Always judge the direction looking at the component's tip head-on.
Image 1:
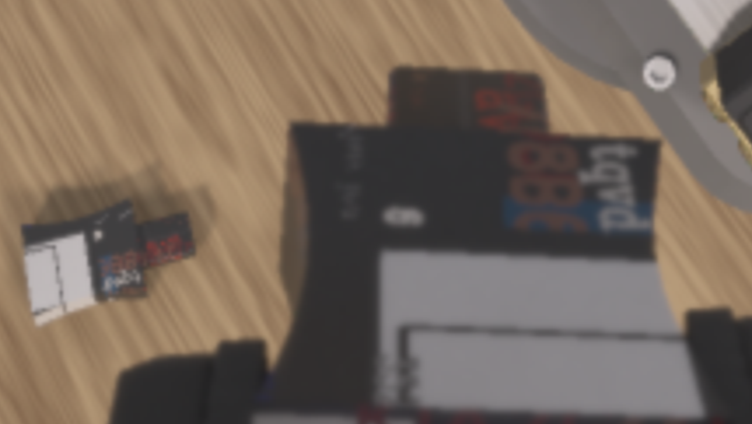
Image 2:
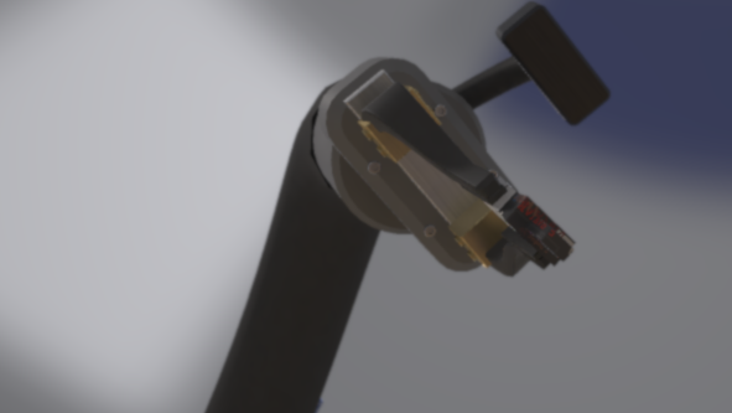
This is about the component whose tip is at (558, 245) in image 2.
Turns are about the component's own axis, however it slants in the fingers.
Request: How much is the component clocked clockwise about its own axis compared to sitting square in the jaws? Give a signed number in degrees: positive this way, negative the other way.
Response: -7
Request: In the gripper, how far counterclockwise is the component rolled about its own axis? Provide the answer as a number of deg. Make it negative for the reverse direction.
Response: 7
